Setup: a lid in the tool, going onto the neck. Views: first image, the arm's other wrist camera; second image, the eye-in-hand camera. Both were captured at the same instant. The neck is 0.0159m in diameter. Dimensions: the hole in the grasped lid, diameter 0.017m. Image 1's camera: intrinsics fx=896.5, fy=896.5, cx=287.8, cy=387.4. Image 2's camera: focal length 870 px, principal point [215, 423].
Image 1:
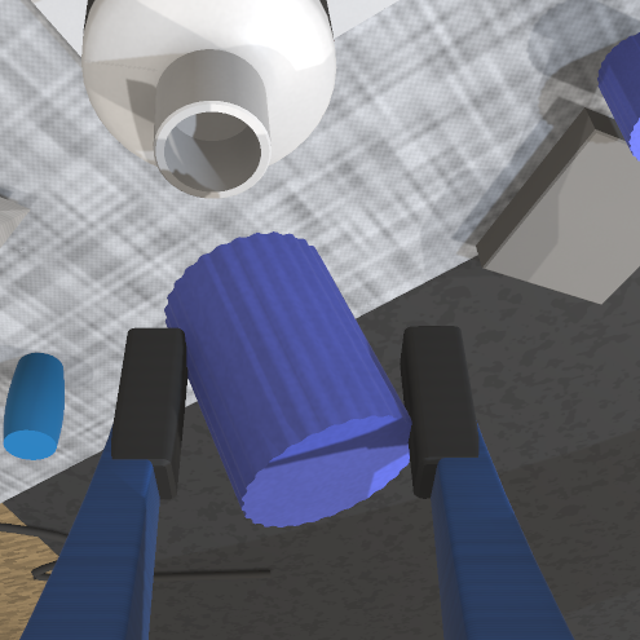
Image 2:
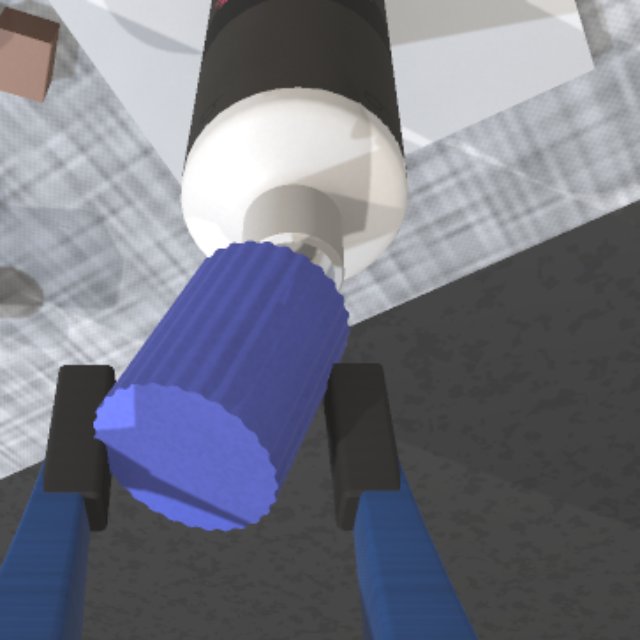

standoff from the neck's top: 18 mm

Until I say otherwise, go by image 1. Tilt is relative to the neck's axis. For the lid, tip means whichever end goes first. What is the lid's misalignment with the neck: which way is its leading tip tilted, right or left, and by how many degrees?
Left, 18 degrees

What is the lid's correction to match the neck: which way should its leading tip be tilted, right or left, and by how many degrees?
Right, 18 degrees
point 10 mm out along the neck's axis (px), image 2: [290, 321]
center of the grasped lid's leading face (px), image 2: [268, 314]
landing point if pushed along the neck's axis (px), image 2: [272, 228]

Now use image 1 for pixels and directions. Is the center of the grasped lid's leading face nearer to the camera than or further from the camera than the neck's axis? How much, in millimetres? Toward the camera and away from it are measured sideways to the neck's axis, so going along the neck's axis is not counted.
9 mm further
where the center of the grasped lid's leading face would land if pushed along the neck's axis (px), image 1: [240, 203]
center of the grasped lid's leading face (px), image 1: [245, 295]
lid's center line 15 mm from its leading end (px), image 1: [288, 383]

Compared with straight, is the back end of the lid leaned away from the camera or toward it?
Away from the camera

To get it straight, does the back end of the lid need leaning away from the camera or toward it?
Toward the camera
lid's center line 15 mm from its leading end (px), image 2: [227, 385]
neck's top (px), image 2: [291, 276]
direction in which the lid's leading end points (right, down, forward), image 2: [0.37, -0.65, 0.66]
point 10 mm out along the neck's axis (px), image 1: [214, 201]
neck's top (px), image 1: [212, 153]
